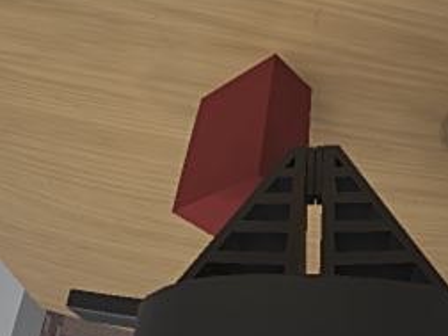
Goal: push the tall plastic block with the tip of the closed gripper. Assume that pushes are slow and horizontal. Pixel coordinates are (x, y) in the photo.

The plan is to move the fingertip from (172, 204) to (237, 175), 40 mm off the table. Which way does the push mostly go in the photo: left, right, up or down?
right

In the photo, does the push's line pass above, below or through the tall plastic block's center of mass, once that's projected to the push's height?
Below it

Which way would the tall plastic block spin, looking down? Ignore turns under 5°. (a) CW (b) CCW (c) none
b
